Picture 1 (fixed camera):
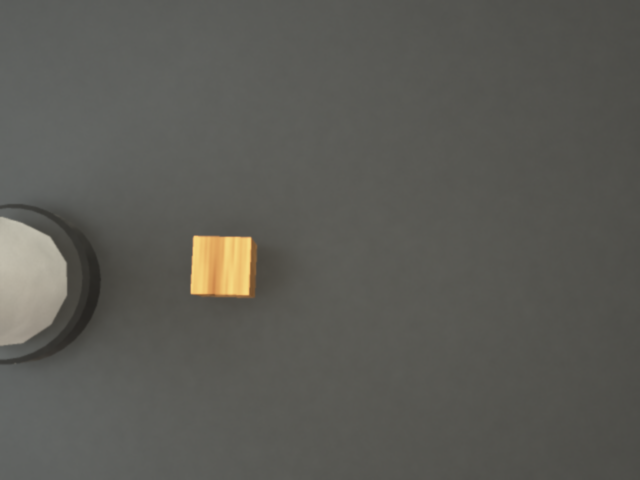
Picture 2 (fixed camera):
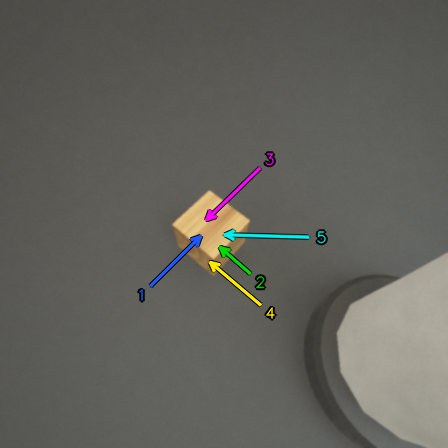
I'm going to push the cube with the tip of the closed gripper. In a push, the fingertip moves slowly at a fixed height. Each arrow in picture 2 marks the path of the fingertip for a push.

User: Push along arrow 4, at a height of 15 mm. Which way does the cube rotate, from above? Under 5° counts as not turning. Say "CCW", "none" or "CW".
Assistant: CW

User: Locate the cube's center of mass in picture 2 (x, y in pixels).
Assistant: (211, 234)
